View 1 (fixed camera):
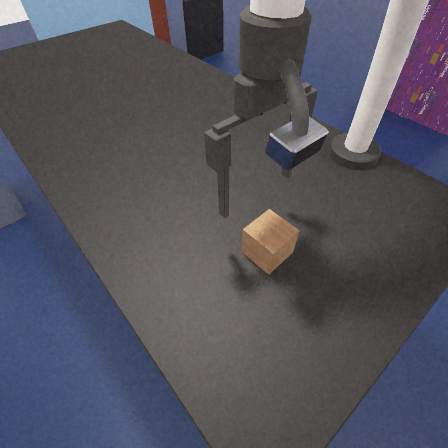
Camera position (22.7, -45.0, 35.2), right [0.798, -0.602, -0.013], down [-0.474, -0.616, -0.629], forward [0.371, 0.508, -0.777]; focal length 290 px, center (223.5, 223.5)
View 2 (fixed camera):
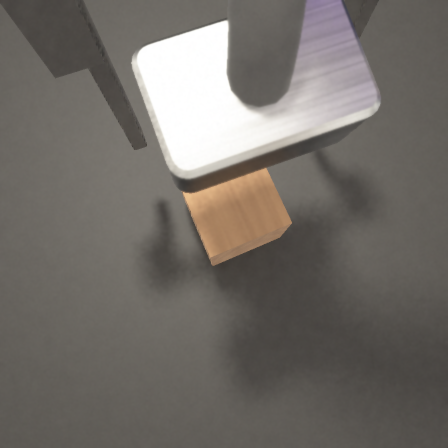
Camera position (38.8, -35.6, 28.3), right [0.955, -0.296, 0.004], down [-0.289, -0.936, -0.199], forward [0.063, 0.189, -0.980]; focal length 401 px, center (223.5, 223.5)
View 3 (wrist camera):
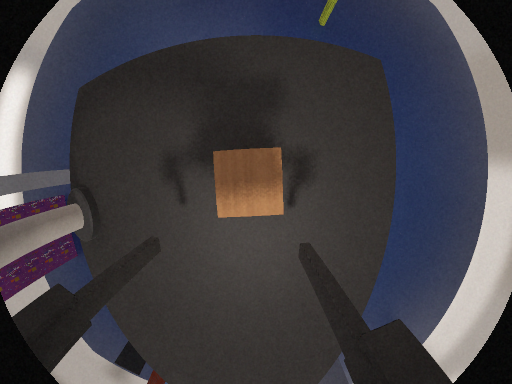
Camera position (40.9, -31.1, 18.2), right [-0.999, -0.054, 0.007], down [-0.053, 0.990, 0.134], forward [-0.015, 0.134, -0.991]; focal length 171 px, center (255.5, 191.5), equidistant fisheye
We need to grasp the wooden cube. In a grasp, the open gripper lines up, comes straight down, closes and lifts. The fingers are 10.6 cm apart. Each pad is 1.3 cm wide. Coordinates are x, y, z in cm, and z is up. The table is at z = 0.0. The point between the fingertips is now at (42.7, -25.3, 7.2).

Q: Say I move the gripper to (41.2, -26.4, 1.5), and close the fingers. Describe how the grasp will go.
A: The fingers miss it, and close on air.
